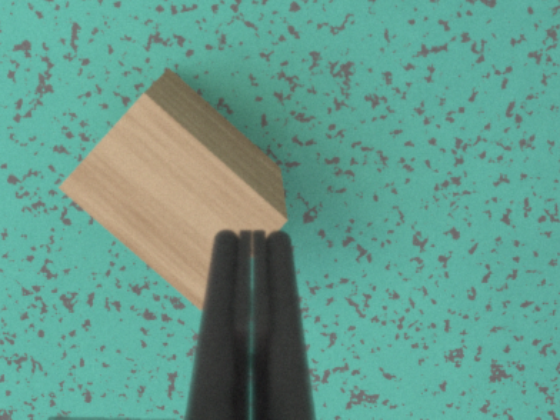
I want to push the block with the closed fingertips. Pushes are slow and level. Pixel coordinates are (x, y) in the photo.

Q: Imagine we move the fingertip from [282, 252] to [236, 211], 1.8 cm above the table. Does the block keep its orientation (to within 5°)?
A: Yes.
